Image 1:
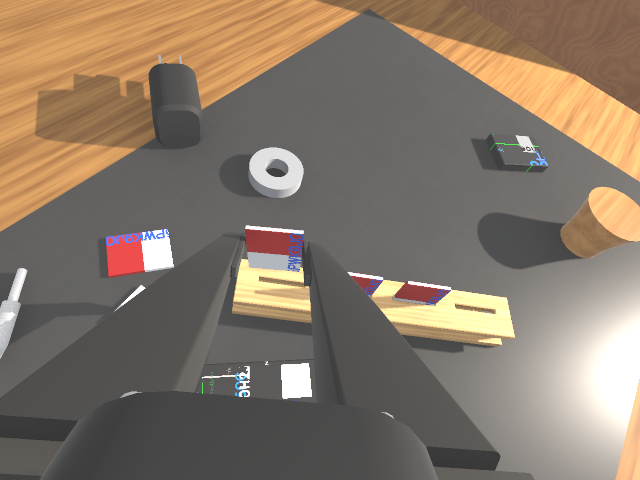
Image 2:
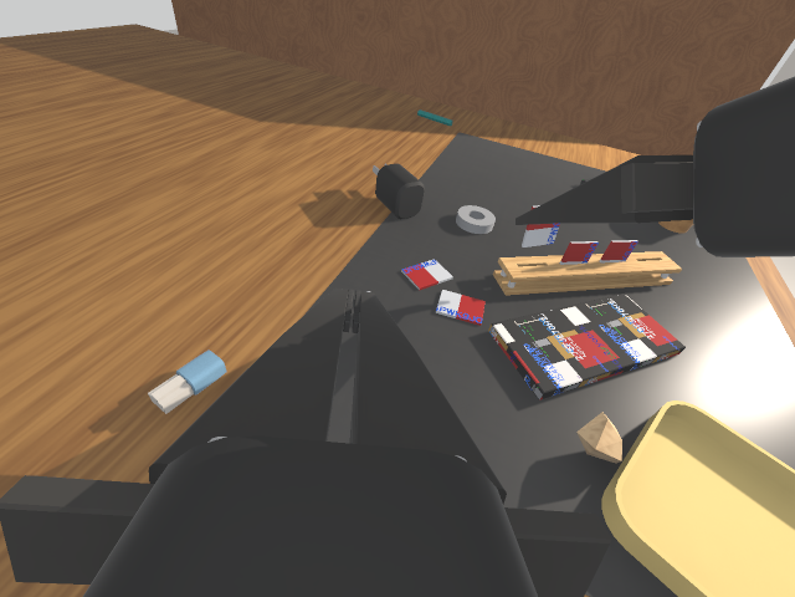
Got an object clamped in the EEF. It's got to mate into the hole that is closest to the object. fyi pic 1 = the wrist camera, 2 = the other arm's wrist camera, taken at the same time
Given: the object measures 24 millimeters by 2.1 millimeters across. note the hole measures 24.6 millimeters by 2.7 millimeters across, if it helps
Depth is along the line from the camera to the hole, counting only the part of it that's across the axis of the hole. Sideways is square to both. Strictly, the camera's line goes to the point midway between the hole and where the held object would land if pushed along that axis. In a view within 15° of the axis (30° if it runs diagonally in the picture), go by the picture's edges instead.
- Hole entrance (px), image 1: [282, 281]
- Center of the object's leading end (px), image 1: [274, 268]
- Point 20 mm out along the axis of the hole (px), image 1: [287, 263]
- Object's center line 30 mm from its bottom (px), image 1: [274, 232]
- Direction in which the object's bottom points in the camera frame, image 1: [-0.09, 0.53, 0.84]
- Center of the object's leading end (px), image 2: [537, 245]
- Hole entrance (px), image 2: [532, 264]
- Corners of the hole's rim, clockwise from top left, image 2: [517, 264], [545, 262], [547, 264], [518, 266]
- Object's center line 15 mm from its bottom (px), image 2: [542, 227]
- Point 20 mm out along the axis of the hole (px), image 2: [542, 242]
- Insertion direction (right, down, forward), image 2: [-0.13, 0.73, 0.67]
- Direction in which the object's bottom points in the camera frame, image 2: [0.00, 0.73, 0.68]
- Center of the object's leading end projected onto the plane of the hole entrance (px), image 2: [527, 267]
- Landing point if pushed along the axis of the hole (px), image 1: [269, 286]
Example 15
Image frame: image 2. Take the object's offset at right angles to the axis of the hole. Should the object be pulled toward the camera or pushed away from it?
pushed
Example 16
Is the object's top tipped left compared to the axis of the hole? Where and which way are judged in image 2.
Yes
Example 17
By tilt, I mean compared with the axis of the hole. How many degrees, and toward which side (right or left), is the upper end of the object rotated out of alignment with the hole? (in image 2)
6.1° to the left
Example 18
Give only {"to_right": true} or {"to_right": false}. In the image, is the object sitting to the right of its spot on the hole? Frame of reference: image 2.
{"to_right": false}
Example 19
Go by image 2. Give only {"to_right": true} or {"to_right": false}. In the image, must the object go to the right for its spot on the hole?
{"to_right": true}
